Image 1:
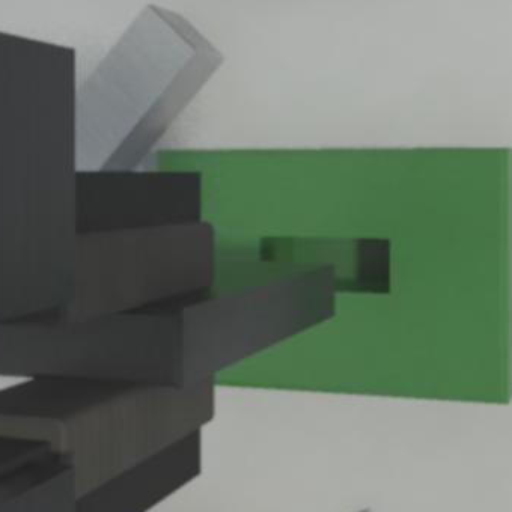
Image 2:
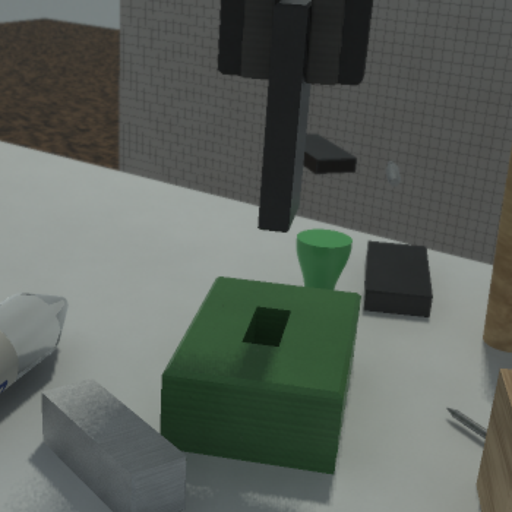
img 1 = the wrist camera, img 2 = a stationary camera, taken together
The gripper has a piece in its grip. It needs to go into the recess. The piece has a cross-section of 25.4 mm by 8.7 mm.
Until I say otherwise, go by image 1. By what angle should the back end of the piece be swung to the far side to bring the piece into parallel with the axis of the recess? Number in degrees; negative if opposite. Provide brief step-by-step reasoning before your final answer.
Tip at (264, 286)
50 mm back along its center line: (120, 330)
If it were straight, that would be at (120, 330)
The difference has a component of 0.0 px to the near side
At about 7.31 px/mm, that's 0.0 / 7.31 = 0.0 mm
Its back end leans asin(0.0 / 50) = 0° that way
Answer: 0
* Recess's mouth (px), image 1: (323, 264)
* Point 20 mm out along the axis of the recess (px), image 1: (291, 273)
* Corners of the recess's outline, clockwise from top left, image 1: (259, 236), (389, 238), (389, 293), (259, 289)
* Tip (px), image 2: (279, 218)
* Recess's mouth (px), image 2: (267, 325)
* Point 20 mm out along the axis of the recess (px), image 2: (272, 264)
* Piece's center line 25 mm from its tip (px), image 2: (286, 132)
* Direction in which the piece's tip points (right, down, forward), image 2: [-0.05, 0.90, 0.44]
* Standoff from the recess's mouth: 34.4 mm
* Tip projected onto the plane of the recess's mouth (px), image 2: (270, 325)
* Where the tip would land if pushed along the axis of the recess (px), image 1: (324, 268)
